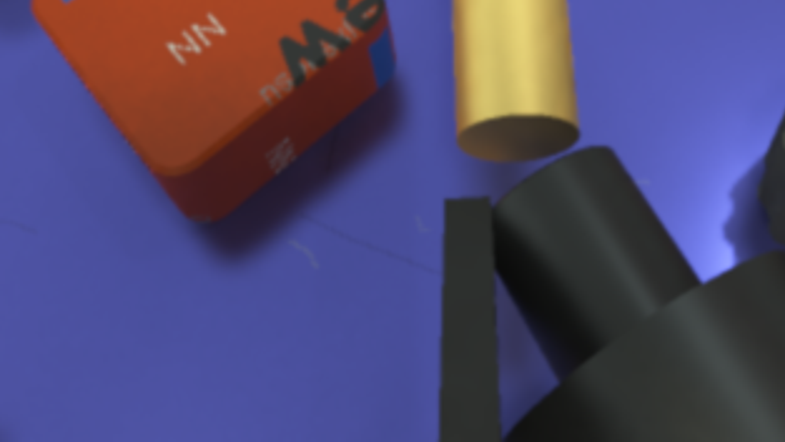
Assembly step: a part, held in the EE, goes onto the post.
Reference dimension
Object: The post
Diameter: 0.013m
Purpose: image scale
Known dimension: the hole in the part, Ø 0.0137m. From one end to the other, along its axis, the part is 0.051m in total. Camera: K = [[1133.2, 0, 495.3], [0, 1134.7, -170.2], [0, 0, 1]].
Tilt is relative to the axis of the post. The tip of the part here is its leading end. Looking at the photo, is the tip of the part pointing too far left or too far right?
It's pointing too far left.

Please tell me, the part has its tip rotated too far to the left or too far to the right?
Too far to the left.

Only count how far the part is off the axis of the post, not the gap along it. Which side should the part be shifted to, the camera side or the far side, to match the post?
The camera side, 5.7 mm.

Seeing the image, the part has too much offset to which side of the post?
The right

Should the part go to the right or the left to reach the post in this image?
The left
